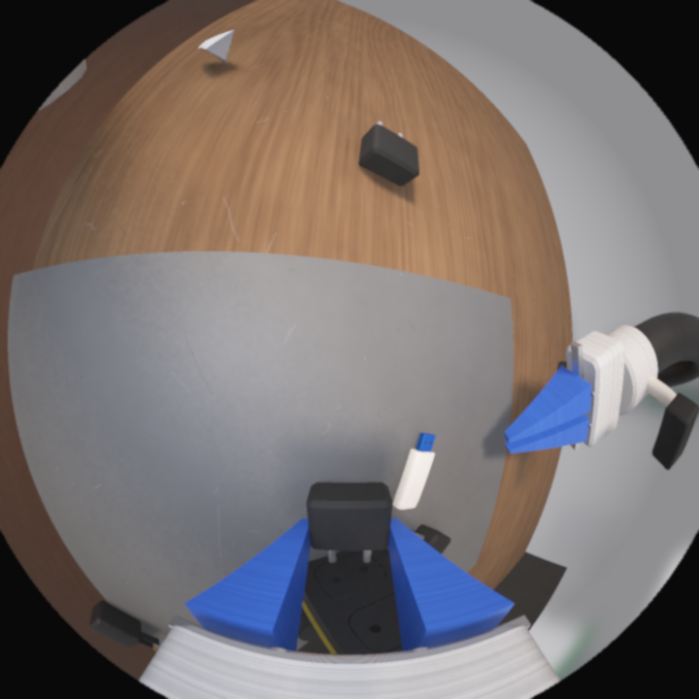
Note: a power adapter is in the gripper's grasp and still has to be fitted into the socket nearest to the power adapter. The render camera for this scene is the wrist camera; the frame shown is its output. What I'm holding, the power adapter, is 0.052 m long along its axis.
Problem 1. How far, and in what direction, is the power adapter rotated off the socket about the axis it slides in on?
29 degrees clockwise
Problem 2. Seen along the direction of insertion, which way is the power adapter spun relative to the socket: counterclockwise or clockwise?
It's spun clockwise.
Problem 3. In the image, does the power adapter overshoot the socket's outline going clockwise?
Yes.
